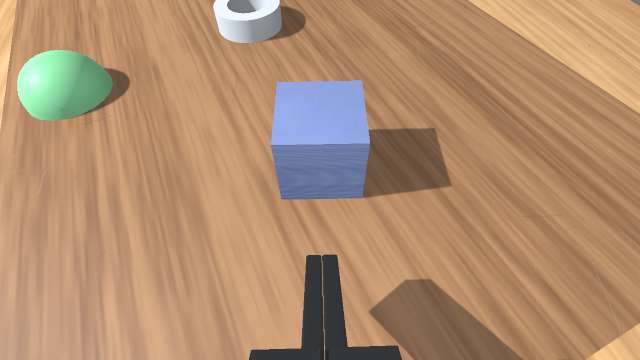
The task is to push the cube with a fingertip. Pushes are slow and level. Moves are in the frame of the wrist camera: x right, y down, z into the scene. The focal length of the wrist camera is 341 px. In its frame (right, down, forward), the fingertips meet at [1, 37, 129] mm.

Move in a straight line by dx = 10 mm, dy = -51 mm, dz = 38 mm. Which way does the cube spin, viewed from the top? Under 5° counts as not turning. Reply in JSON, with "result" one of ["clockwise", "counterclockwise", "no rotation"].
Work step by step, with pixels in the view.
The push goes from [322, 278] to [341, 152].
In the view, it goes mostly up.
The center of mass is at [320, 141]. Projected to the push's height, it's at [320, 129].
The push's line passes right of the center of mass.
Pushing up, right of the center of mass, turns it counterclockwise.
Answer: {"result": "counterclockwise"}

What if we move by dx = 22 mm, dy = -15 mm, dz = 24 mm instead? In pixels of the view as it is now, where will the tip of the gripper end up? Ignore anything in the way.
[372, 230]

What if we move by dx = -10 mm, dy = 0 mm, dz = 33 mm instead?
[301, 258]

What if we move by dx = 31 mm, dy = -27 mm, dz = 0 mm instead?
[404, 208]

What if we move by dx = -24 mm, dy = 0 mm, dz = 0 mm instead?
[258, 278]

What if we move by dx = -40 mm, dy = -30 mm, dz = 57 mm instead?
[248, 194]
